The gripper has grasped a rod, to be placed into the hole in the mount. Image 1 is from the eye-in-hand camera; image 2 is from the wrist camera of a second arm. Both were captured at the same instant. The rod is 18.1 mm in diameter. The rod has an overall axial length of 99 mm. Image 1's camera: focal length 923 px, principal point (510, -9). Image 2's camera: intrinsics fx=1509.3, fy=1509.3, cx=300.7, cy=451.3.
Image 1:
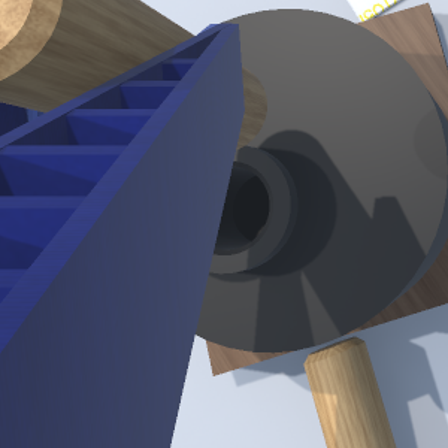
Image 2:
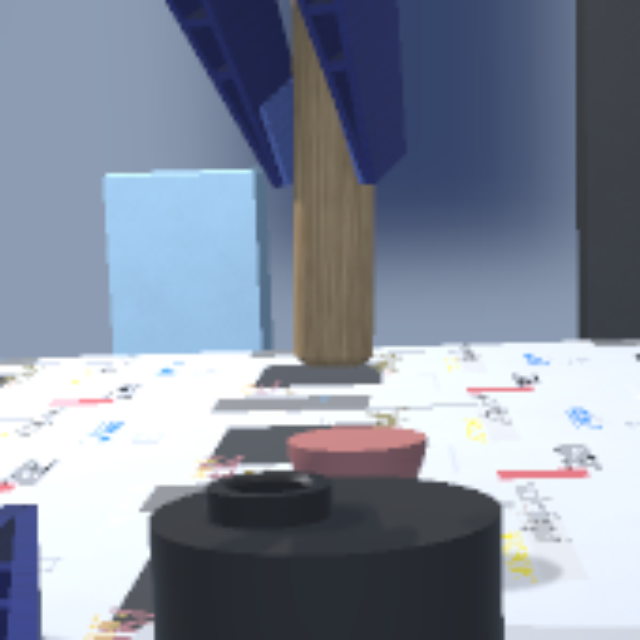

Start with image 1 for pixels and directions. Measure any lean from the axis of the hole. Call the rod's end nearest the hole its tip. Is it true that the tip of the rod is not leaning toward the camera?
Yes

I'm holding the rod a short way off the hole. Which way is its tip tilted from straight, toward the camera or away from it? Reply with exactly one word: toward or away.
away

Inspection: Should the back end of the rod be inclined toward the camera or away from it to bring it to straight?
The back end should be inclined 2° away from the camera.

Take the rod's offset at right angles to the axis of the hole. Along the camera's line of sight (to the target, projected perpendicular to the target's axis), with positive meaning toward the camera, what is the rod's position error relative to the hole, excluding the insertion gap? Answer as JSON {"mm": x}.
{"mm": 2.1}

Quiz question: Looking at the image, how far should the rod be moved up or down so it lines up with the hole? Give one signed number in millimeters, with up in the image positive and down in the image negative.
-20.1 mm
